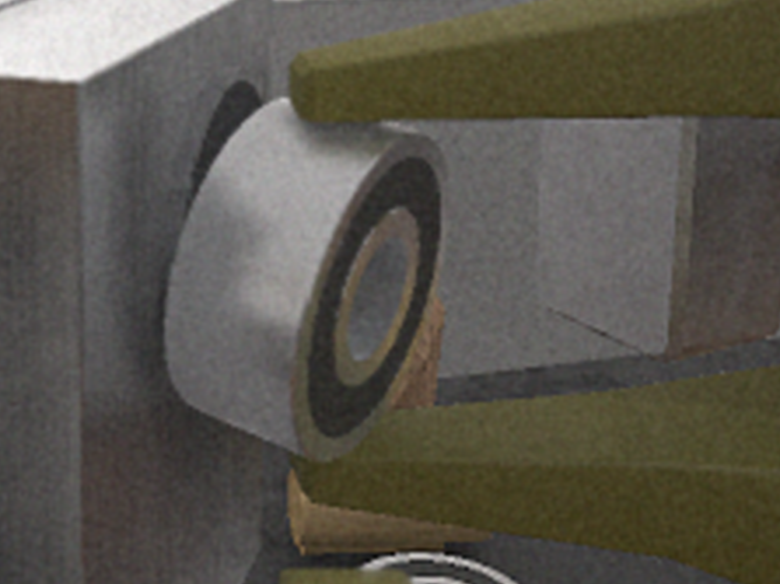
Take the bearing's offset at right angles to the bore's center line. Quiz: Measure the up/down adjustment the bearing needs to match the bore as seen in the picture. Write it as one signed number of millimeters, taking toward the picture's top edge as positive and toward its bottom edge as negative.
+2.1 mm
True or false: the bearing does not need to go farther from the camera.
False
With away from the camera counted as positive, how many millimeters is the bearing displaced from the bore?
-7.5 mm
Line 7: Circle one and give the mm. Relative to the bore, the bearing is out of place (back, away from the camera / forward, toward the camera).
Forward, toward the camera, 7.5 mm
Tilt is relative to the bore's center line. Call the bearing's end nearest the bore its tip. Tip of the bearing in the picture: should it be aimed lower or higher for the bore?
lower
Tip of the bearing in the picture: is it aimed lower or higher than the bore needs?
higher
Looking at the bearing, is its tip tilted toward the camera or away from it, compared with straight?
away
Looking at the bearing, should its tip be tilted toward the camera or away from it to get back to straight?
toward
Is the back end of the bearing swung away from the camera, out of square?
No
